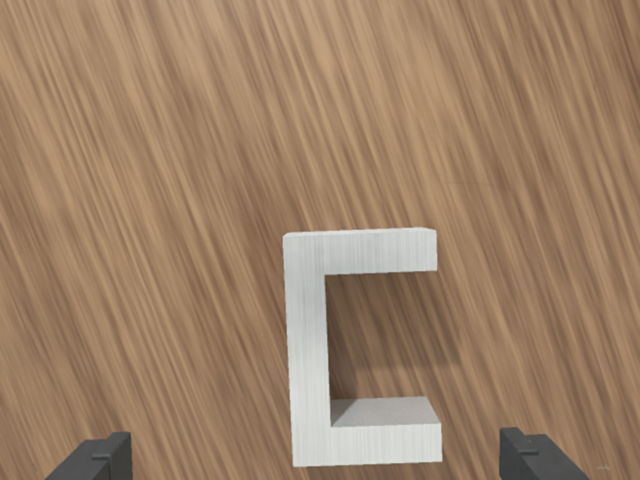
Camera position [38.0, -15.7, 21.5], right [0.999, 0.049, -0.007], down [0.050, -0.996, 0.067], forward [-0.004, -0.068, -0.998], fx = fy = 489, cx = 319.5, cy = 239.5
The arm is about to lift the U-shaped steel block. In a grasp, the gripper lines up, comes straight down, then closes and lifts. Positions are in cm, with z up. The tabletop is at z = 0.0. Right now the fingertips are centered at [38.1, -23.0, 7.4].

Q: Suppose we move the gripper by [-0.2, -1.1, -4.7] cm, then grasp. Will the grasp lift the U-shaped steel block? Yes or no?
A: No

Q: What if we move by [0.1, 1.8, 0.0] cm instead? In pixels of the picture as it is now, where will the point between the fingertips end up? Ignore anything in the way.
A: [323, 396]

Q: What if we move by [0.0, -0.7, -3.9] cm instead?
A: [315, 419]

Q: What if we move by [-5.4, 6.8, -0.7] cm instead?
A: [148, 215]

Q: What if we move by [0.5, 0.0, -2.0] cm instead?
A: [332, 425]

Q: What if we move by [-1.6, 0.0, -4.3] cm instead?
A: [276, 395]

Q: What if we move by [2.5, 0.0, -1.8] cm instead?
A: [390, 430]

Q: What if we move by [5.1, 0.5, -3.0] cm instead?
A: [459, 406]

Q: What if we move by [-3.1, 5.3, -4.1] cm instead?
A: [240, 257]
